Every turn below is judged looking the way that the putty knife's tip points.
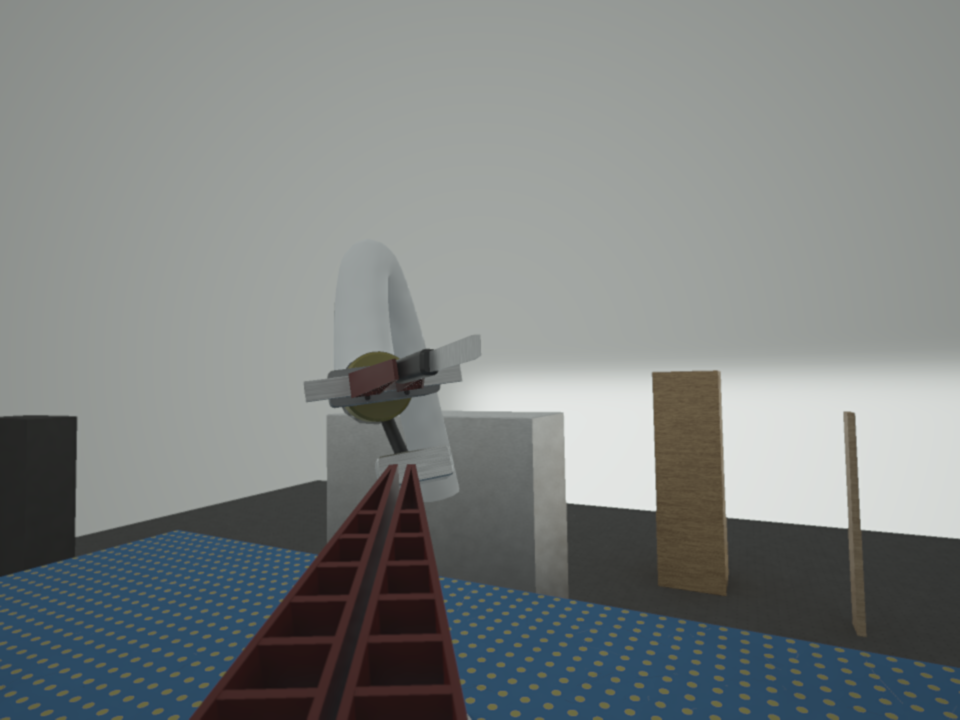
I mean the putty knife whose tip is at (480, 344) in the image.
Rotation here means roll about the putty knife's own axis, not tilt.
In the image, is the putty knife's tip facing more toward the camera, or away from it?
Toward
